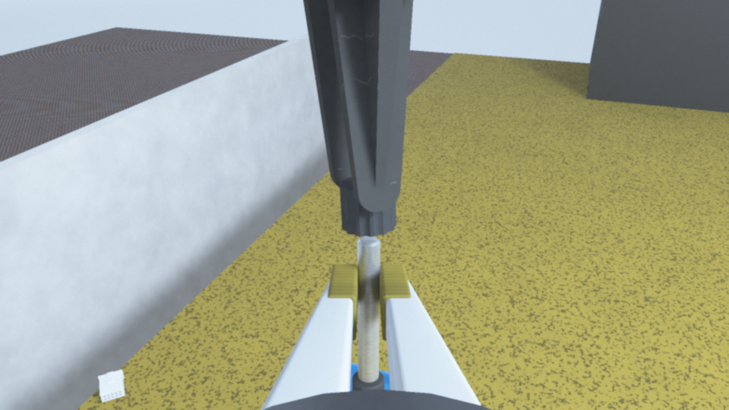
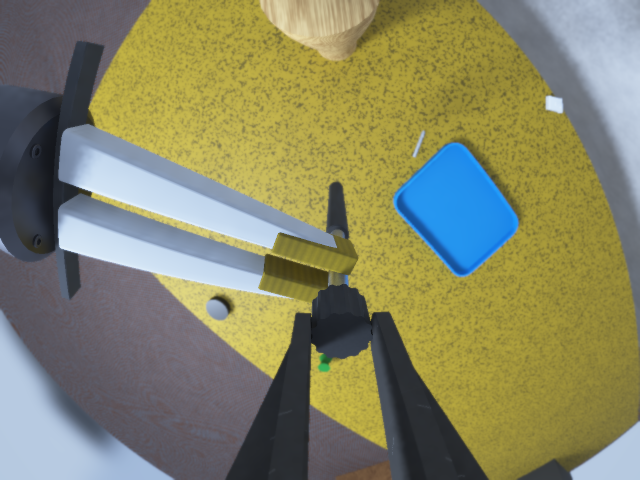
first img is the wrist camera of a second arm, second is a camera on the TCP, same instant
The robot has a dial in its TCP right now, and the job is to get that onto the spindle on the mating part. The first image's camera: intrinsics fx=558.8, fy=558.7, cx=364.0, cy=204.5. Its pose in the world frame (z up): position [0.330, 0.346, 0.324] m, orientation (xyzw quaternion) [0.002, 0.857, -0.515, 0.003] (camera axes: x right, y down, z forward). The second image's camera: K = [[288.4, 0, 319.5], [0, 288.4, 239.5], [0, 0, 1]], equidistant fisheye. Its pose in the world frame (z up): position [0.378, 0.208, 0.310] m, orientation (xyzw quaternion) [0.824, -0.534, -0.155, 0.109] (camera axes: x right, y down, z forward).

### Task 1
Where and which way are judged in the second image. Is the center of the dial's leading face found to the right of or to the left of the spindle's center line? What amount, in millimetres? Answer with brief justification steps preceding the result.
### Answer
Leading end at (338, 307), spindle at (338, 298)
Gap along the axis ≈ 4.7 mm
Pushed straight on, it lands at (338, 298)
Its miss has a component of 0.0 px to the left
Scale that way ≈ 3.05 px/mm
Offset = 0.0 / 3.05 = 0.0 mm
So: 0.0 mm
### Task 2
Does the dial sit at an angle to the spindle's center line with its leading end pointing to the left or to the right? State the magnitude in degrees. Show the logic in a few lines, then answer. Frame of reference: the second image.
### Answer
Leading end at (338, 307)
10 mm back along its center line: (340, 327)
If it were straight, that would be at (339, 327)
The difference has a component of 1.6 px to the right
At about 3.5 px/mm, that's 1.6 / 3.5 = 0.5 mm
Its rear end leans asin(0.5 / 10) = 3° that way, so its leading end points to the left
So: left, 3°
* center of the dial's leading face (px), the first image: (369, 226)
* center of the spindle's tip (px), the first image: (368, 239)
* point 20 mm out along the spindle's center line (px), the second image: (339, 340)
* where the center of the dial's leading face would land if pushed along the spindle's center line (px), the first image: (369, 239)
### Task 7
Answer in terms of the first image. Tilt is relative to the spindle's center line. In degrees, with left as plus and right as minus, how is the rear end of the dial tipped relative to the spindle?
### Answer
+2°
